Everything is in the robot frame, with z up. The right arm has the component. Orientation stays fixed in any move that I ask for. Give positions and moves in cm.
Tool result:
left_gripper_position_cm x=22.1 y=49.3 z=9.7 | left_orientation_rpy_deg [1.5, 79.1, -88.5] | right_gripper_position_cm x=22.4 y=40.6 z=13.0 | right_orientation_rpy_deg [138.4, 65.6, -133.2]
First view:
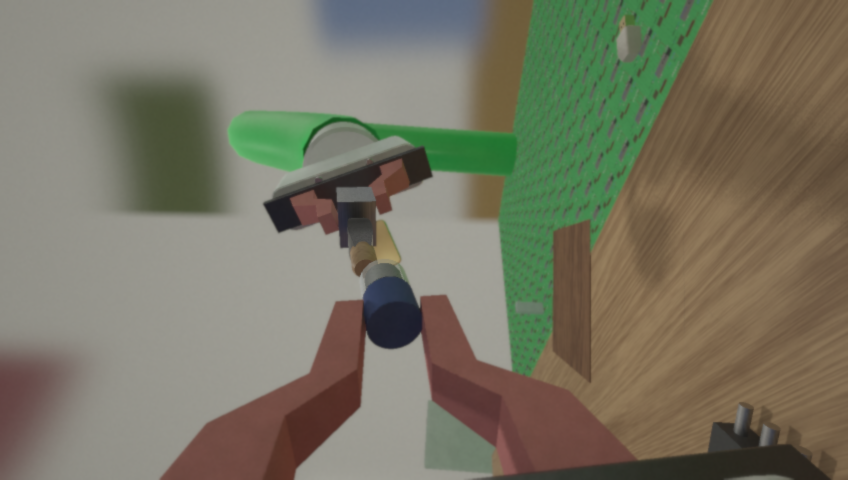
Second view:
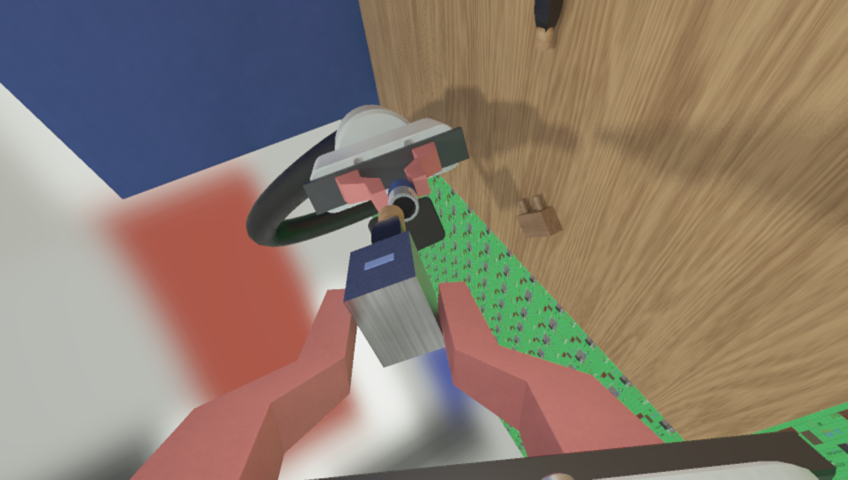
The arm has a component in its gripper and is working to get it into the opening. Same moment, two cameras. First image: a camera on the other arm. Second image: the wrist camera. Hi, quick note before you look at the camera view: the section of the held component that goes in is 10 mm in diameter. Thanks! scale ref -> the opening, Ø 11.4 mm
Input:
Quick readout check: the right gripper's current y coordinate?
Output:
40.6
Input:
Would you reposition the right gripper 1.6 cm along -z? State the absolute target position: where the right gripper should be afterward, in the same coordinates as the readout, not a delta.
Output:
x=22.4 y=40.6 z=11.4
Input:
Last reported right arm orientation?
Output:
[138.4, 65.6, -133.2]
